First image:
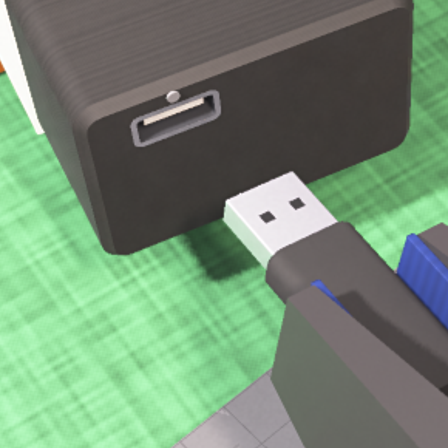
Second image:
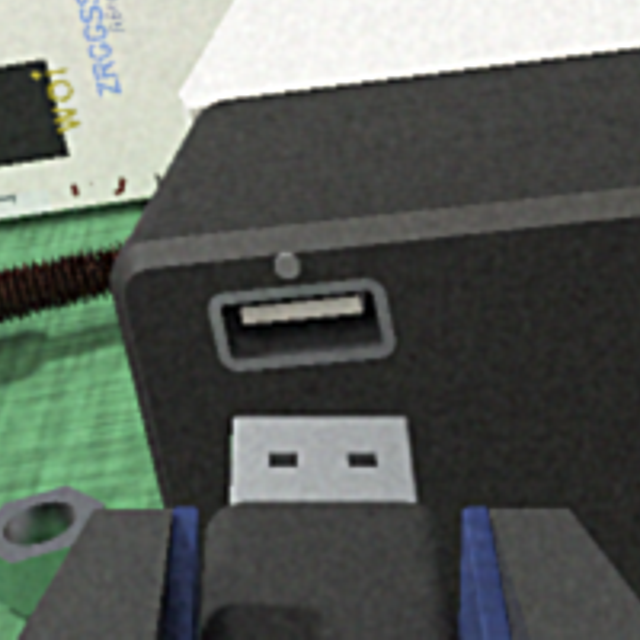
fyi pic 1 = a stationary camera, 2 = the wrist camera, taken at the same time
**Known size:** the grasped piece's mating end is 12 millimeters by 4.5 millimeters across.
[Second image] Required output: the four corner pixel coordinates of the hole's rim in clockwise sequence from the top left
[218, 304], [372, 288], [384, 346], [231, 360]
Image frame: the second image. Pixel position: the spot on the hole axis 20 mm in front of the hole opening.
[252, 465]
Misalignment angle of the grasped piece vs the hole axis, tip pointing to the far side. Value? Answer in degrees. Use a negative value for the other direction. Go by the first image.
-3.9
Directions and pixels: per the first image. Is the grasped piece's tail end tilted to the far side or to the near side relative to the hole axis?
Far side
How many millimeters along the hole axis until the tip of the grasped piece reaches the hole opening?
18.9 mm
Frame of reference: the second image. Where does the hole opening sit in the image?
[301, 325]
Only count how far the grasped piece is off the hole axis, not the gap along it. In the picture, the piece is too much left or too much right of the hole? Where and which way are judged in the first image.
Too much right
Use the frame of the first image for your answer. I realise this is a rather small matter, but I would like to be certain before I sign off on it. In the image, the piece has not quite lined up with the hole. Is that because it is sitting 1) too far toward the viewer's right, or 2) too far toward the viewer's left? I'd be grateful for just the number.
1
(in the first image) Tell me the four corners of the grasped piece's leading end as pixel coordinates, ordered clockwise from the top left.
[225, 199], [292, 169], [288, 190], [222, 220]
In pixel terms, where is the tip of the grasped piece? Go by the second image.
[320, 444]
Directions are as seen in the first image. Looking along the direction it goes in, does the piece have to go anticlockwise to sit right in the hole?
Yes
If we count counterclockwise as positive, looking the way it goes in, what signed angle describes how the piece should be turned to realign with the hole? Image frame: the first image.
11.7°
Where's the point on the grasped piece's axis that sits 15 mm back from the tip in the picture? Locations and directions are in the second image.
[325, 574]
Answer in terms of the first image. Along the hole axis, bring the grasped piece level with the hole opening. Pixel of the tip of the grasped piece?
[205, 105]
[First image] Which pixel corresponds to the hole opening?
[176, 118]
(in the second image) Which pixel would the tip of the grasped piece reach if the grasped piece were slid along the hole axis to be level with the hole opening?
[359, 312]
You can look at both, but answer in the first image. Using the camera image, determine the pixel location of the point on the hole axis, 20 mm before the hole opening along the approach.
[230, 214]
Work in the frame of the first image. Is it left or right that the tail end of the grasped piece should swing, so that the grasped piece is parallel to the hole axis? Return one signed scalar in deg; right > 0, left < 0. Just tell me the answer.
-9.9
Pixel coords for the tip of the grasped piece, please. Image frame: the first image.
[257, 194]
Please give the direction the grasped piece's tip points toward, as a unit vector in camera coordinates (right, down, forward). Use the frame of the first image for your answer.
[-0.62, -0.68, 0.39]
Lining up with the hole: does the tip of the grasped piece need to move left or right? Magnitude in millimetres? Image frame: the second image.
4.0 mm left
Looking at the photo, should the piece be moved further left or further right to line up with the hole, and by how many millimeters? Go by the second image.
Further left, 4.0 mm
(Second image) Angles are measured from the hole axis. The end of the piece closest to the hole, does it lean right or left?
It leans left.
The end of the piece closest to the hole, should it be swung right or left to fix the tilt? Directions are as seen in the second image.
It should be swung right.
